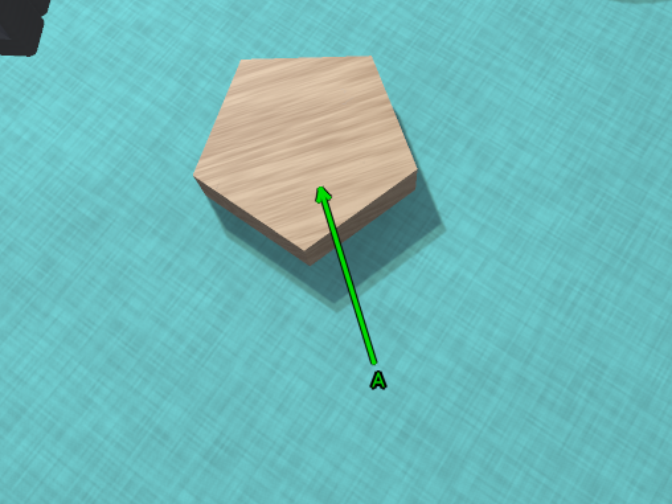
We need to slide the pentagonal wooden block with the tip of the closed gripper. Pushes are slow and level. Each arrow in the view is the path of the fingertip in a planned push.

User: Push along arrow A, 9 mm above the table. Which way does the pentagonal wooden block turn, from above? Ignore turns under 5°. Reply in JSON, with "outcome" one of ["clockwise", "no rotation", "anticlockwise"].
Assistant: {"outcome": "no rotation"}
